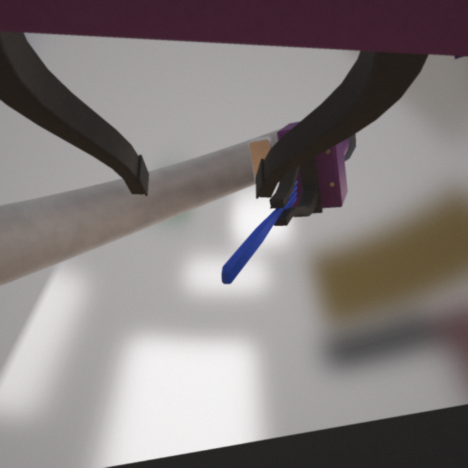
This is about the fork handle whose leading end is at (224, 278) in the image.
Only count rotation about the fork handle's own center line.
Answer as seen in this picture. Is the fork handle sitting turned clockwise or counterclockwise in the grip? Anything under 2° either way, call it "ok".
Clockwise
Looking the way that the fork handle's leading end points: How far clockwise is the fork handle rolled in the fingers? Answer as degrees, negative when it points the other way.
-10.8
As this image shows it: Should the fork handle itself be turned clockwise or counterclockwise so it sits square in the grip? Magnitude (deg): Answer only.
Counterclockwise, 10.8°
